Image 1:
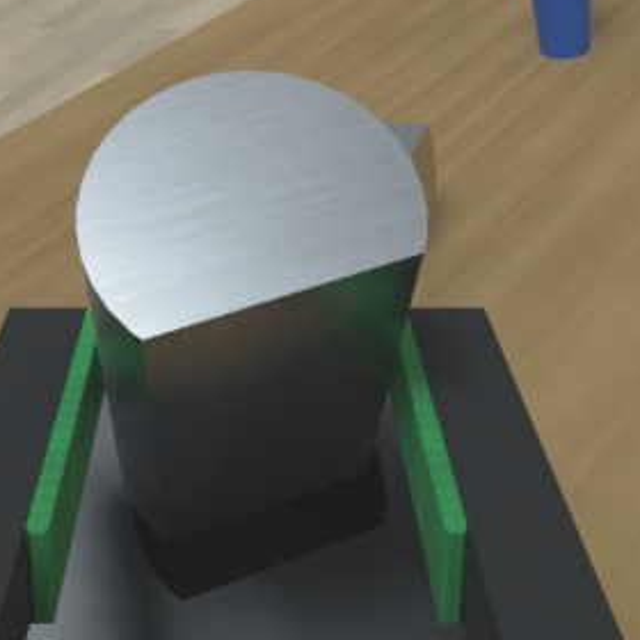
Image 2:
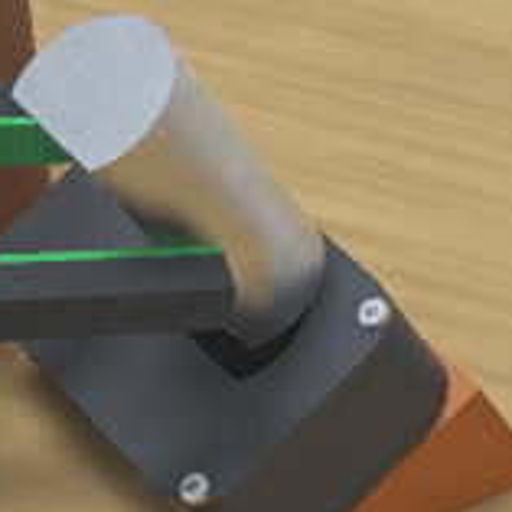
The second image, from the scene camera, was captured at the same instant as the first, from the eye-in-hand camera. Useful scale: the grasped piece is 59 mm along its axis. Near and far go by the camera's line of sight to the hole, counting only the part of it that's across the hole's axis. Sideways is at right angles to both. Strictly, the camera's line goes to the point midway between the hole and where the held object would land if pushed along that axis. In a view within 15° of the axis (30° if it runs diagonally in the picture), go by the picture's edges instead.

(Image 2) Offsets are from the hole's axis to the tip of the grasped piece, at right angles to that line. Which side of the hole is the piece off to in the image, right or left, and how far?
Right, 6.0 mm

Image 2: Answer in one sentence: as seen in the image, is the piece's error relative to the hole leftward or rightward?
Its error is rightward.
